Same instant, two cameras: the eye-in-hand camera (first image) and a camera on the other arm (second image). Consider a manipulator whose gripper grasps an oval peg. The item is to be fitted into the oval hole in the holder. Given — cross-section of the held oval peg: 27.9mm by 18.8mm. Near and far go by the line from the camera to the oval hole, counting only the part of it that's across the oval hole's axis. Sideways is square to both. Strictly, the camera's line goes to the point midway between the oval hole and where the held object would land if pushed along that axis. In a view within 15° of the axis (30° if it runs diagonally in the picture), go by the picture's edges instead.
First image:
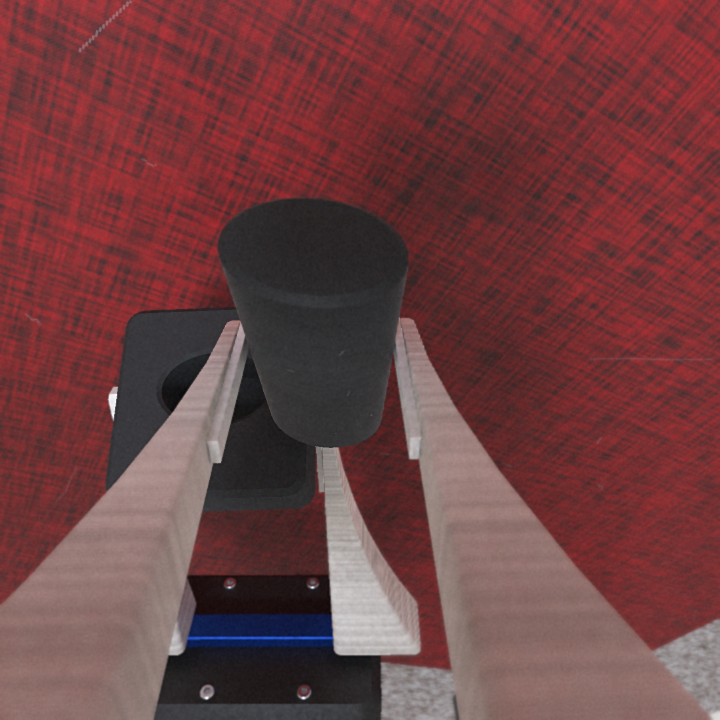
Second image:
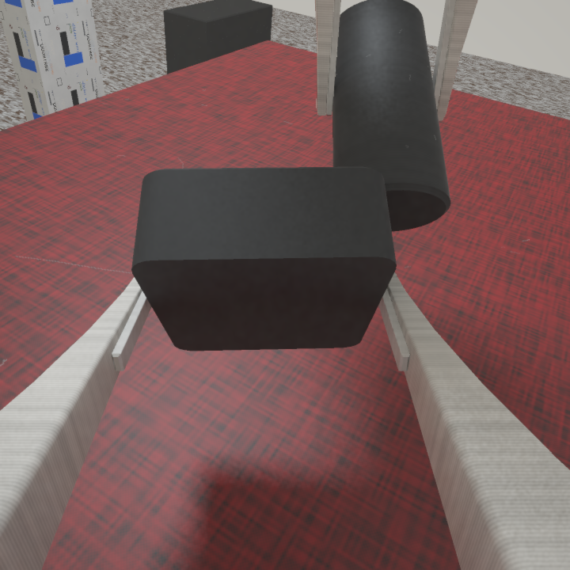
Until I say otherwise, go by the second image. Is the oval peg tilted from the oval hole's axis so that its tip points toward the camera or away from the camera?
toward

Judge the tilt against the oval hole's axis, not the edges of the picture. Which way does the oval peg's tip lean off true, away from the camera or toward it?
Toward

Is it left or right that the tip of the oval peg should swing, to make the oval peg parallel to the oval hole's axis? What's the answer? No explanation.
right

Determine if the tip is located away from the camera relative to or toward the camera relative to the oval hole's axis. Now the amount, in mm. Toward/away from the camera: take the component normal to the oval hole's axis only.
toward, 4.1 mm

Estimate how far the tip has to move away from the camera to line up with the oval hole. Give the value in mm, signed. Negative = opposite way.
4.1

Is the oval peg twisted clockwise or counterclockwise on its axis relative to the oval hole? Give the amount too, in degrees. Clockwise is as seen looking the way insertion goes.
clockwise, 9°

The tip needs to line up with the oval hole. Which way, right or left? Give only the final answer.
left

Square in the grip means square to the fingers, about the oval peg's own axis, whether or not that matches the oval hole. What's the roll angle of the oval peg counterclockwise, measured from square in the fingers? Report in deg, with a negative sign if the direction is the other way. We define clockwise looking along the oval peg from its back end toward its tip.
-9
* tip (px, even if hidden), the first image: [326, 412]
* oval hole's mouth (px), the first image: [215, 386]
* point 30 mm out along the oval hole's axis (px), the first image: [177, 339]
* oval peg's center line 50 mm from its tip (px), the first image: [318, 317]
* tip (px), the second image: [391, 212]
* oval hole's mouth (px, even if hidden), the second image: [271, 236]
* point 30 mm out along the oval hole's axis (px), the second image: [269, 144]
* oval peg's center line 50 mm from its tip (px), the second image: [380, 72]
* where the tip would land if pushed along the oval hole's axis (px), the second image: [391, 216]
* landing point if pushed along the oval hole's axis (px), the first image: [326, 413]

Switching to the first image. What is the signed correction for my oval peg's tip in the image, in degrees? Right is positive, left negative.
5°

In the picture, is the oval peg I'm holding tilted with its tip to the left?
Yes

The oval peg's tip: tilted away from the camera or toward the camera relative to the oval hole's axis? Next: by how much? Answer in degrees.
0°
